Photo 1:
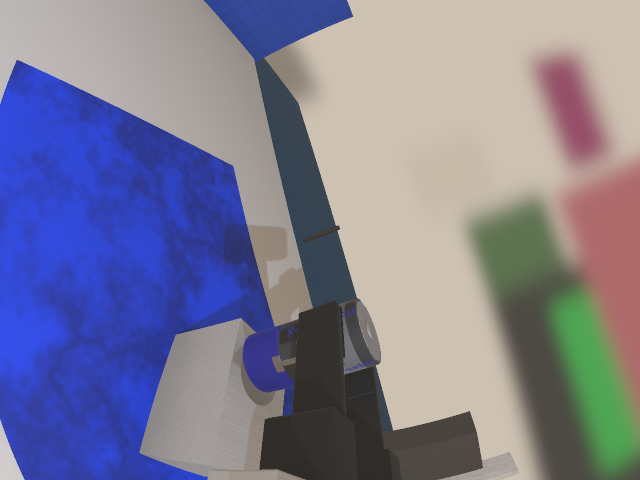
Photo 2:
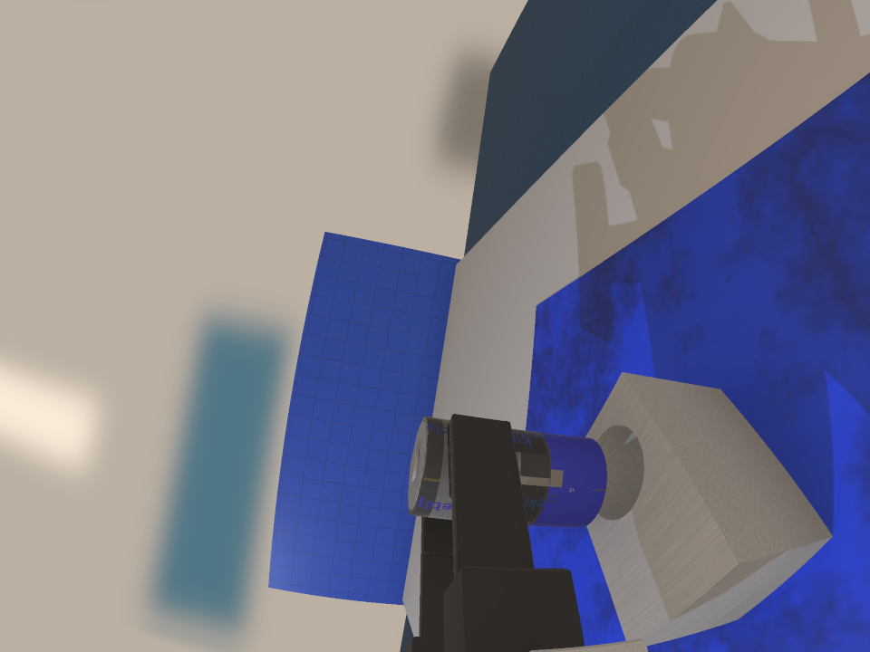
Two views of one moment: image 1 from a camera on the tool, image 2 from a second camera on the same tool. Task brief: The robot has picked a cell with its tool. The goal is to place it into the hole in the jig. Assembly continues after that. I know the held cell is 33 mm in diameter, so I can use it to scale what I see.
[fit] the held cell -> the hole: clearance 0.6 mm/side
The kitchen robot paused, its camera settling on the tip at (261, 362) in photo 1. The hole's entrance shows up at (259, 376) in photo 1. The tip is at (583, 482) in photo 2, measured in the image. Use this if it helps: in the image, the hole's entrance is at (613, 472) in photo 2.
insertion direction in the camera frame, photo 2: [0.97, 0.18, 0.18]
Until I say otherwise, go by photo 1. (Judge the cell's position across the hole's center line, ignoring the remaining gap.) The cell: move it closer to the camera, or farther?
Farther
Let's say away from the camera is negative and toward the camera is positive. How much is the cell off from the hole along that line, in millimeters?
+6.1 mm
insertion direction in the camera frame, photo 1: [-0.90, 0.33, 0.27]
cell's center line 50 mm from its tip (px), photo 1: (347, 337)
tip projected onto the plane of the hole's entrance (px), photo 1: (251, 364)
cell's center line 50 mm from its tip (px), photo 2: (449, 470)
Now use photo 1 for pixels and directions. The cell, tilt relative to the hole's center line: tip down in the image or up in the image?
down
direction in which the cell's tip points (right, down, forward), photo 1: [-0.89, 0.39, 0.25]
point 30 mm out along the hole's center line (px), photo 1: (307, 368)
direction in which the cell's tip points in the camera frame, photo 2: [0.98, 0.18, 0.12]
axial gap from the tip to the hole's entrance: 7.0 mm
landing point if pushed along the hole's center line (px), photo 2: (599, 483)
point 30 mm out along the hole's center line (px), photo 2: (539, 468)
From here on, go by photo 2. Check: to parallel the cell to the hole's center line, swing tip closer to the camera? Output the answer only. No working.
no
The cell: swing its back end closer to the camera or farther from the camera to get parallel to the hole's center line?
closer
